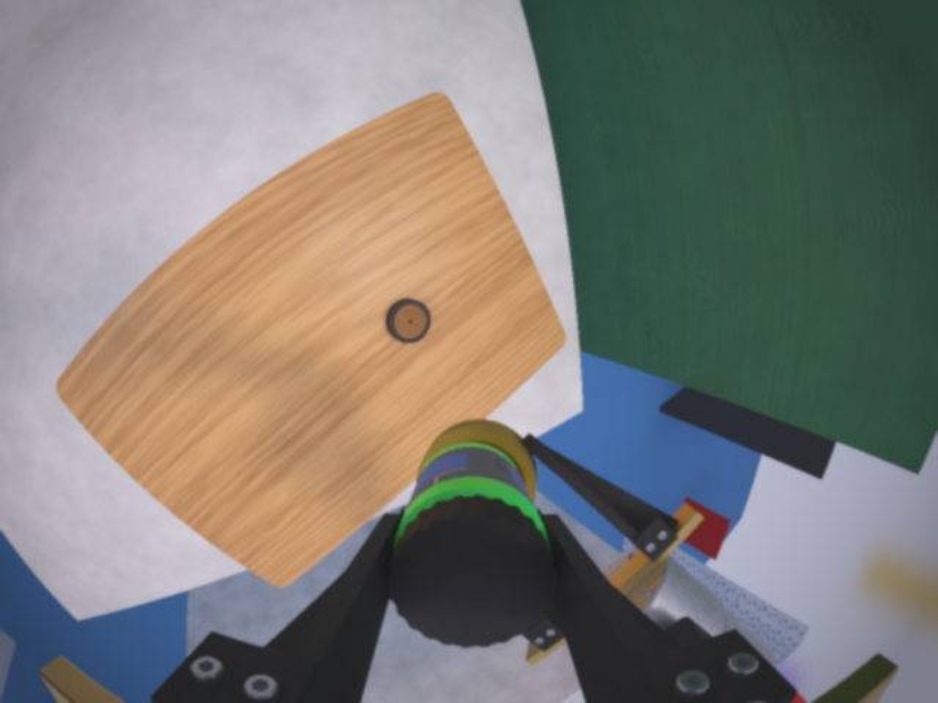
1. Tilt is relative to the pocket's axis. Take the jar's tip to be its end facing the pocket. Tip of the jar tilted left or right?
Left
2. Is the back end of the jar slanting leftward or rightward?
It slants rightward.
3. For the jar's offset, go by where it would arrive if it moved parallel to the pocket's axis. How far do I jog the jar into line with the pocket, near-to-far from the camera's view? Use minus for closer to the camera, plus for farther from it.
+7 mm
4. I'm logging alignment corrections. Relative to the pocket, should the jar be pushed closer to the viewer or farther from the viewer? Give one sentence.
It should be pushed farther from the viewer.
